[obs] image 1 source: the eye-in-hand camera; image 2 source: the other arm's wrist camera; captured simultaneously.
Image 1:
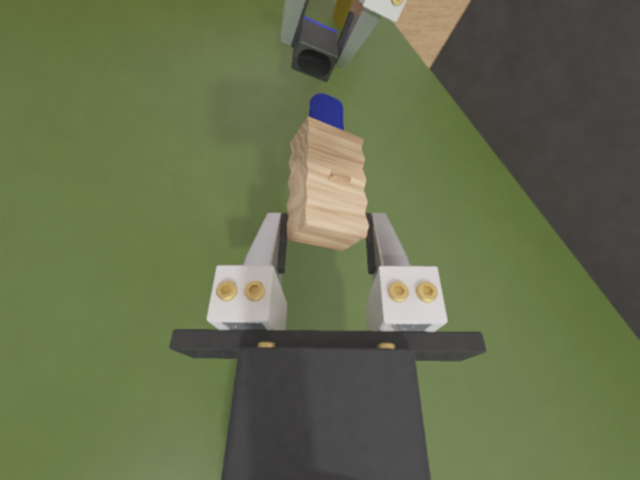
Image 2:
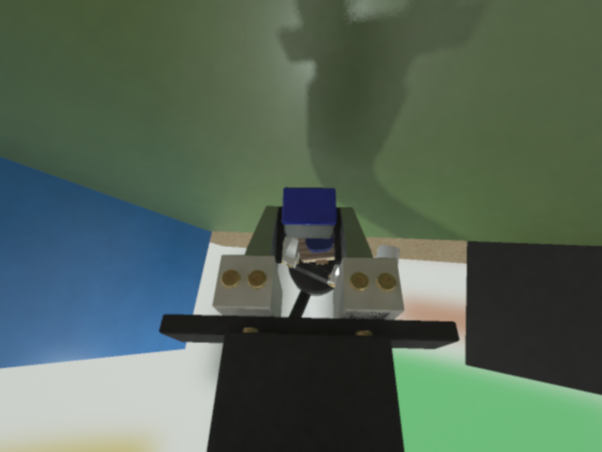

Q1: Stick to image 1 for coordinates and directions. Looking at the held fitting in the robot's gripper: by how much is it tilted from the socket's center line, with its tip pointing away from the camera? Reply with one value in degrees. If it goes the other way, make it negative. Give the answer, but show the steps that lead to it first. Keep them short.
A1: Tip at (326, 104)
50 mm back along its center line: (326, 199)
If it were straight, that would be at (326, 190)
The difference has a component of 9.6 px away from the camera
At about 1.56 px/mm, that's 9.6 / 1.56 = 6.2 mm
Its back end leans asin(6.2 / 50) = 7° that way, so its tip points towards the camera
Answer: -7
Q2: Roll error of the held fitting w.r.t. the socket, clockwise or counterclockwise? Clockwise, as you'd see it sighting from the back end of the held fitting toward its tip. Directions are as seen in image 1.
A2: clockwise
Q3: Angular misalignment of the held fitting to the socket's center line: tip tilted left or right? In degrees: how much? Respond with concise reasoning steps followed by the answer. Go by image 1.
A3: Tip at (326, 104)
50 mm back along its center line: (326, 199)
If it were straight, that would be at (326, 190)
The difference has a component of 1.0 px right
At about 2.55 px/mm, that's 1.0 / 2.55 = 0.4 mm
Its back end leans asin(0.4 / 50) = 0° that way
Answer: 0°
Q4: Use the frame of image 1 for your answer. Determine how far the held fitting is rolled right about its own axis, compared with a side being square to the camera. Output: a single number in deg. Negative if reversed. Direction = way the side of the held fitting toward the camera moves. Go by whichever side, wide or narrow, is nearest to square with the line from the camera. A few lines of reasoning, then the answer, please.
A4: Across its tip, its midline runs from (311, 98) to (340, 110)
Square to the camera, that would run from (309, 104) to (342, 104)
So it's rolled about 30° right
Answer: 30
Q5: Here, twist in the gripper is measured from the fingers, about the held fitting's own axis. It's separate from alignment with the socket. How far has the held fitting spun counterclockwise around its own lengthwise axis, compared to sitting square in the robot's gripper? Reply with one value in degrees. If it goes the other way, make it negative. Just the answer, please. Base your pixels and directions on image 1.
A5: -30
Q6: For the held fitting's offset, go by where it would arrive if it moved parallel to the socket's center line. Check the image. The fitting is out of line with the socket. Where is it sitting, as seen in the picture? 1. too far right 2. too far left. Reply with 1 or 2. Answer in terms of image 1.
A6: 1
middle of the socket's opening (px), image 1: (314, 63)
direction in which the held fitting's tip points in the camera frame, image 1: [0.01, -0.93, 0.37]
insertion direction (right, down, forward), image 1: [0.01, -0.88, 0.48]
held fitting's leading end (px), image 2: (319, 240)
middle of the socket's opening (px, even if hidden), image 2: (308, 222)
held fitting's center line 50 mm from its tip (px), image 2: (320, 247)
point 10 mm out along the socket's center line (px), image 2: (308, 228)
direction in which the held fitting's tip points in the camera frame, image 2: [-0.08, -0.16, -0.98]
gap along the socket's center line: 30.3 mm
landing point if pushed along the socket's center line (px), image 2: (322, 226)
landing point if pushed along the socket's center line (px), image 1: (326, 65)
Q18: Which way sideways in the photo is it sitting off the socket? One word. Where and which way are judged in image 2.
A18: right
